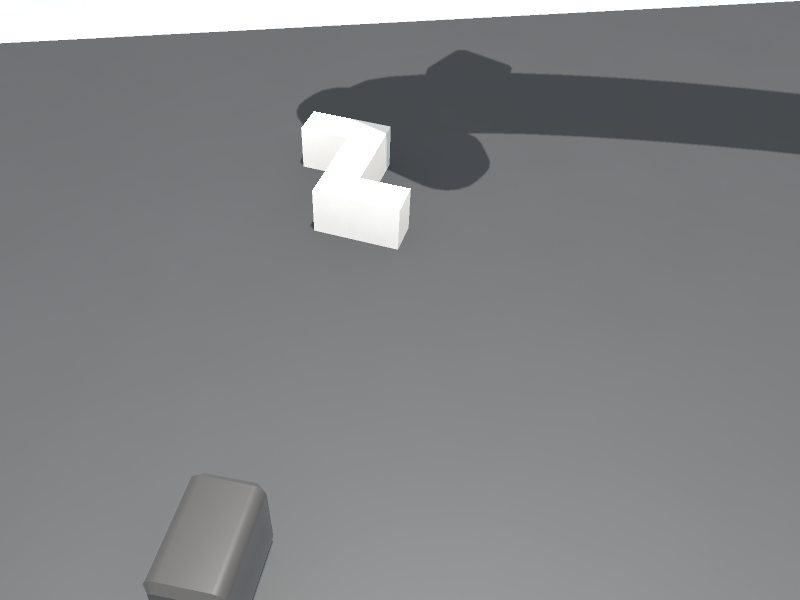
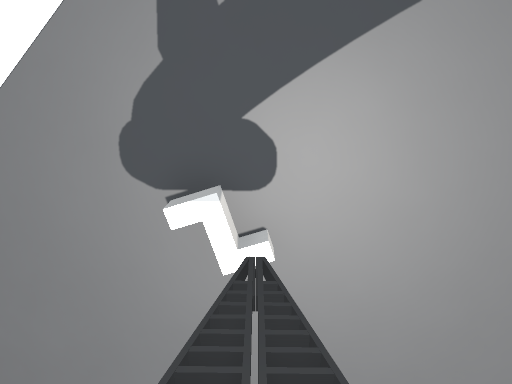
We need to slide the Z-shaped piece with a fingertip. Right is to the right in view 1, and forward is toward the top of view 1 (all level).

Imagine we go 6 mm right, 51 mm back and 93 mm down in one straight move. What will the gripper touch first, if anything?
Nothing
